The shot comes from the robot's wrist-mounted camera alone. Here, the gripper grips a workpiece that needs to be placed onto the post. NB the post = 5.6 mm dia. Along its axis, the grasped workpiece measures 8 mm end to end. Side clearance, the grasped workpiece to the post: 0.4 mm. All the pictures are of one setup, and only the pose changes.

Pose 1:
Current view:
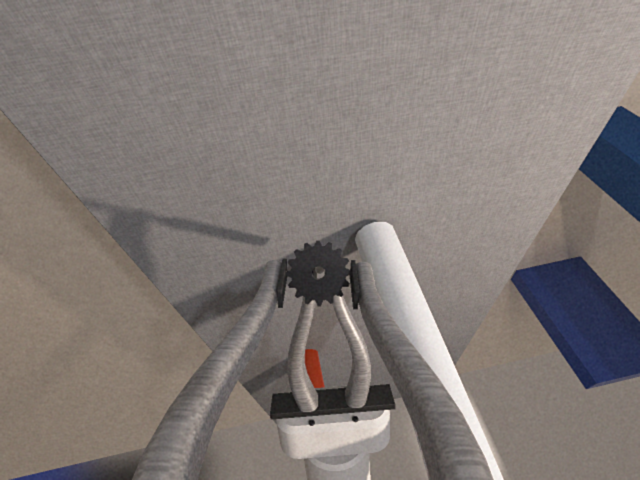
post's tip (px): (320, 269)
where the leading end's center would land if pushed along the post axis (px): (318, 267)

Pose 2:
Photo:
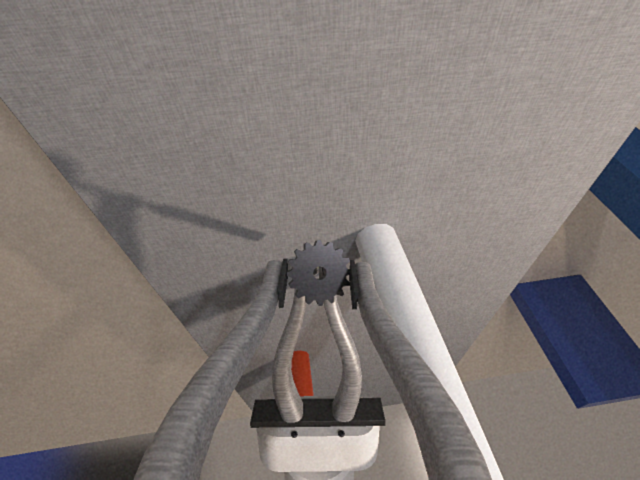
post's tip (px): (313, 270)
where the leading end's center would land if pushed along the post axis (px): (317, 270)

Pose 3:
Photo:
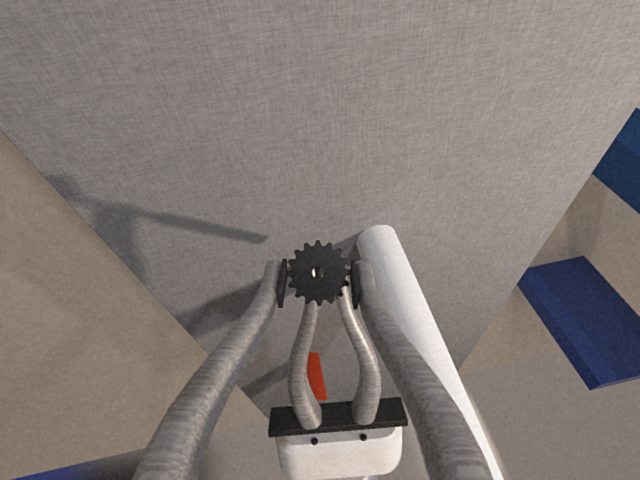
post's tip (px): (325, 270)
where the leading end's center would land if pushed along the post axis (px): (318, 271)

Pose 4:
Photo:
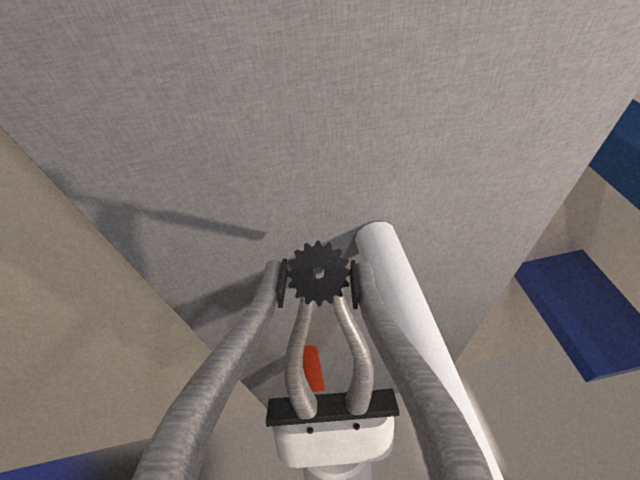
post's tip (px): (318, 269)
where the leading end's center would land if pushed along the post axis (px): (318, 269)

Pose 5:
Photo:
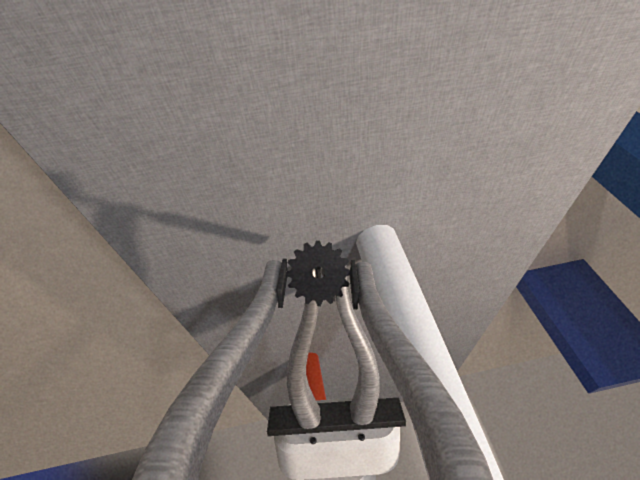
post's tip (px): (325, 271)
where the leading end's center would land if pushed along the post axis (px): (318, 271)

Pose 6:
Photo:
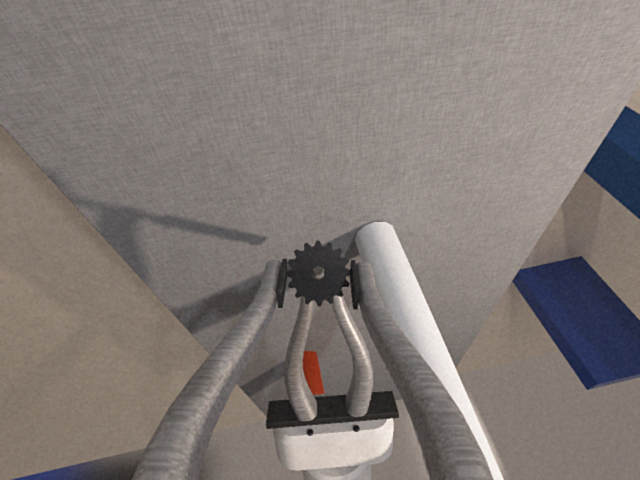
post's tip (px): (318, 270)
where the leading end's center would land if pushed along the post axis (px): (318, 269)

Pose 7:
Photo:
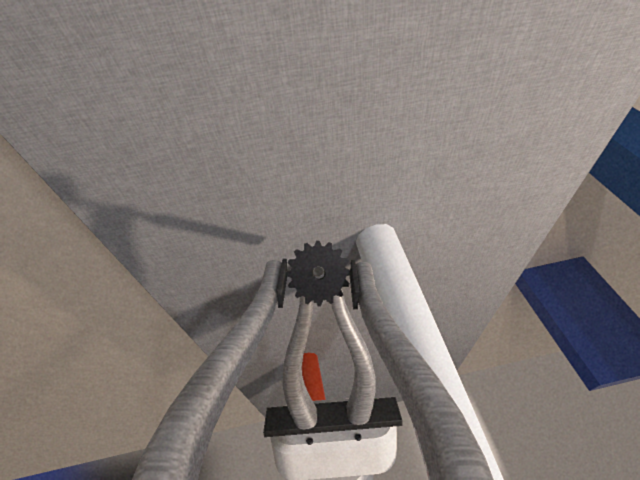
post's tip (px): (318, 271)
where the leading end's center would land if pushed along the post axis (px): (318, 271)

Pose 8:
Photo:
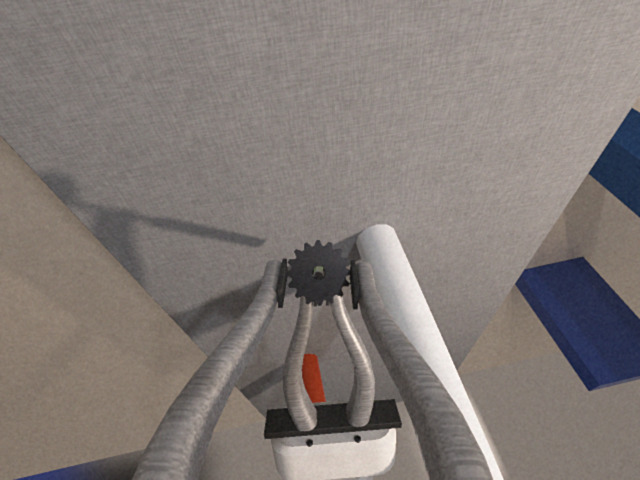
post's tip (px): (318, 276)
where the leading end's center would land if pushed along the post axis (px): (318, 271)
